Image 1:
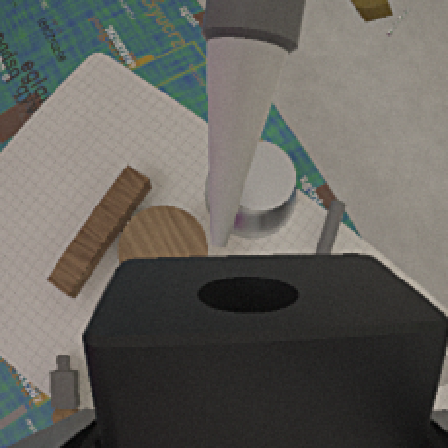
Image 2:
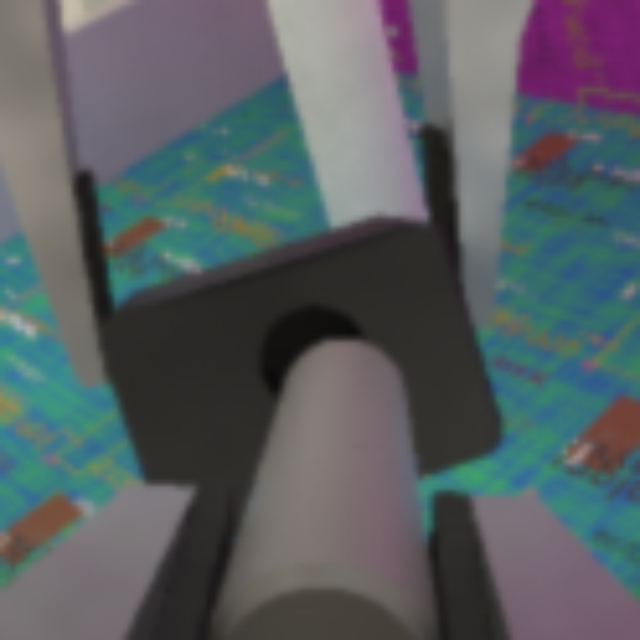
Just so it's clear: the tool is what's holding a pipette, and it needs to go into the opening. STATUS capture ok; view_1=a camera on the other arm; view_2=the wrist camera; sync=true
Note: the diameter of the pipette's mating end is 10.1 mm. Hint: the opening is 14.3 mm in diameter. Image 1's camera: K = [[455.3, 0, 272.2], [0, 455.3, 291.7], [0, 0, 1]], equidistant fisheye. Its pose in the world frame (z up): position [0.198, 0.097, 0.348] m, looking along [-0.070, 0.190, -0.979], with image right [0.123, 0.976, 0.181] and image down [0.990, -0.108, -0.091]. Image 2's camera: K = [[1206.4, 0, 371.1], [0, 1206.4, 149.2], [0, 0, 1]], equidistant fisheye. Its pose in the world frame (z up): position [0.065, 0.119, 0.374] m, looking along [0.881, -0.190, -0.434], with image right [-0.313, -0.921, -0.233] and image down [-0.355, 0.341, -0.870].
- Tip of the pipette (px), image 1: (218, 245)
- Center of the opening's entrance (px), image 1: (248, 292)
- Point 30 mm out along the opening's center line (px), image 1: (252, 70)
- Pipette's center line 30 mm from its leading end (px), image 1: (253, 18)
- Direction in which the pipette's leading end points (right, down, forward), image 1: [-0.15, 0.94, 0.31]
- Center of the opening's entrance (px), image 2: (314, 360)
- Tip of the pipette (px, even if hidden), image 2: (348, 350)
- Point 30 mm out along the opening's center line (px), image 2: (337, 398)
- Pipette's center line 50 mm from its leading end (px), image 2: (339, 461)
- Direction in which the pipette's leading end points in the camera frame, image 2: [0.00, -0.02, 1.00]
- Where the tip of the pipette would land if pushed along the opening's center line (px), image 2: (342, 343)
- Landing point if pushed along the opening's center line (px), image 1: (219, 296)

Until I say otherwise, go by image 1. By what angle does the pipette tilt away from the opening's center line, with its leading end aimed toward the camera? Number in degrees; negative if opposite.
2

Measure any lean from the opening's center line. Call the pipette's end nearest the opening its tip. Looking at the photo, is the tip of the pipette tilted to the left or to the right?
To the left.

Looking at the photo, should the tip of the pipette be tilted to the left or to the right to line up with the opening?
To the right.

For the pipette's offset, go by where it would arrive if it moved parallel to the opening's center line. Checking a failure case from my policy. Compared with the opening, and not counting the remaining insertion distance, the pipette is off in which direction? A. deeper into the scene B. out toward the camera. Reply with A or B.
B

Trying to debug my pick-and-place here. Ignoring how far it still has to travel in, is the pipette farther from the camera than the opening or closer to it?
Closer

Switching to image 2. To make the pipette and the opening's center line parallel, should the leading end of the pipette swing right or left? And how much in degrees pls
Left, 7 degrees

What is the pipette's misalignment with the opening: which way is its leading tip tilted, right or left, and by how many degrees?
Right, 7 degrees

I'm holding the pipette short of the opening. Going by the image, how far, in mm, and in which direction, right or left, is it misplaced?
4 mm, right

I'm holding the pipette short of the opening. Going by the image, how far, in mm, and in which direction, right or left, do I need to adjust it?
4 mm, left
